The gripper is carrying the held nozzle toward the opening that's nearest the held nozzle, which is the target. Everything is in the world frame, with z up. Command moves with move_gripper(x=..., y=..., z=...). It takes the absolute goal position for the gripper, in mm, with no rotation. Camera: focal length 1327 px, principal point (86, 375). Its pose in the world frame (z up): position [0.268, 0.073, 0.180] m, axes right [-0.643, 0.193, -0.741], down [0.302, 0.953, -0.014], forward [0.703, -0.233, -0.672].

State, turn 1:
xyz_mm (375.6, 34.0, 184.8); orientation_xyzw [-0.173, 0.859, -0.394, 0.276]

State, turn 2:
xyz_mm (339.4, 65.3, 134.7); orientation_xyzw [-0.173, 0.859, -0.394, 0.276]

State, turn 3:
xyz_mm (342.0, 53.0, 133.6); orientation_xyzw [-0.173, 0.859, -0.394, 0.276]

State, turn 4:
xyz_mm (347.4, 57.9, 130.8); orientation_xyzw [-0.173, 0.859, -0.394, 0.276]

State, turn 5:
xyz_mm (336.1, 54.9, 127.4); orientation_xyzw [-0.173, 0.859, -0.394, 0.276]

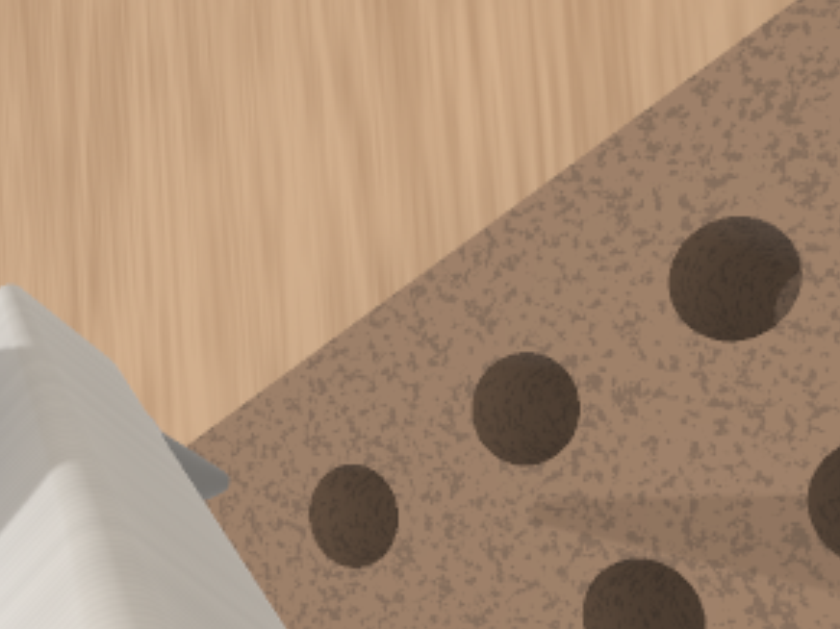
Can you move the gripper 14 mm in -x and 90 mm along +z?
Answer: move_gripper(x=322.1, y=54.9, z=217.4)
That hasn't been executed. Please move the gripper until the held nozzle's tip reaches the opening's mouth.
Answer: move_gripper(x=338.4, y=59.4, z=103.6)
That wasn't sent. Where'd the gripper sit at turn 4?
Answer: (347.4, 57.9, 130.8)
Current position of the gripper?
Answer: (336.1, 54.9, 127.4)
